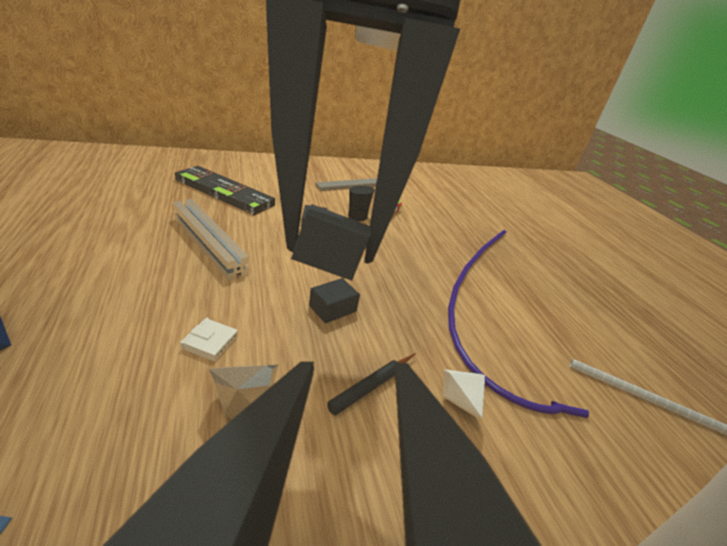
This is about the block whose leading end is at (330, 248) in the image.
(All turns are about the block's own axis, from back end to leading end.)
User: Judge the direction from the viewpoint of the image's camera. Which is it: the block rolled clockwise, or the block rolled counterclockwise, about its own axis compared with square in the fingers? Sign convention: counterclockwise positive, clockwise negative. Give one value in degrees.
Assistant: -12
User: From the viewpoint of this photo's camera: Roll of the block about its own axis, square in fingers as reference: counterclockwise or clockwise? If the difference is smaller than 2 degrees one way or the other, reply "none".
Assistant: clockwise
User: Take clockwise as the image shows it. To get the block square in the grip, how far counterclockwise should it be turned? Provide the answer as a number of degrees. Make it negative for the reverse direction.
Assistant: 12
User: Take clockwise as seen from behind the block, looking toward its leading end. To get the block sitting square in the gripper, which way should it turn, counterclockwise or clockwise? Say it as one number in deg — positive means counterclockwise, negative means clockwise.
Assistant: -12
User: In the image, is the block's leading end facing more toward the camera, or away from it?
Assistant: toward
